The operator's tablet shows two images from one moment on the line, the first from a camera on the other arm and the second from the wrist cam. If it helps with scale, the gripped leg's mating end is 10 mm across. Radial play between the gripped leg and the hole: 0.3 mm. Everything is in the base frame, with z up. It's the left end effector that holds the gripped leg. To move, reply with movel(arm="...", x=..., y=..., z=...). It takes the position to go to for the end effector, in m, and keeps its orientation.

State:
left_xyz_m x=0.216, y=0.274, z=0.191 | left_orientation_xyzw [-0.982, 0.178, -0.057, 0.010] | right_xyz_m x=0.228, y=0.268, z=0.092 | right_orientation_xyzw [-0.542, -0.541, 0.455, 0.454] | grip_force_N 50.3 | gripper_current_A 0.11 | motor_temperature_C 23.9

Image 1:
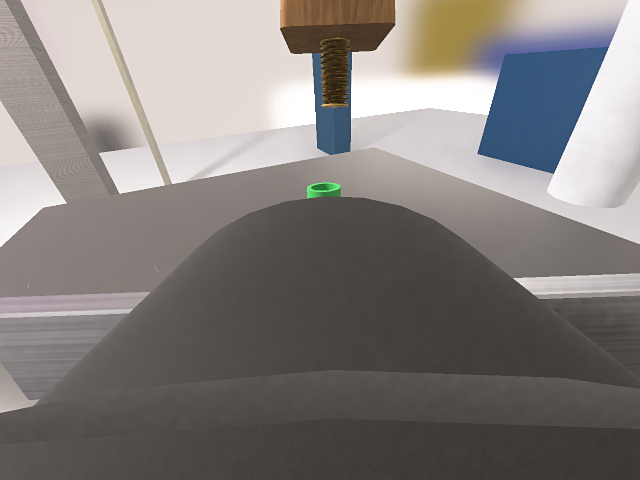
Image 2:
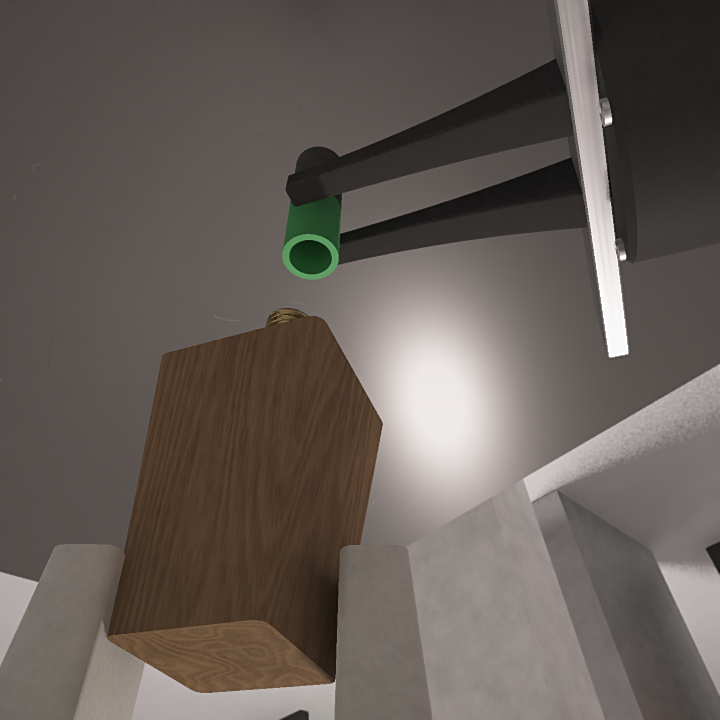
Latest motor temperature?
23.9 C
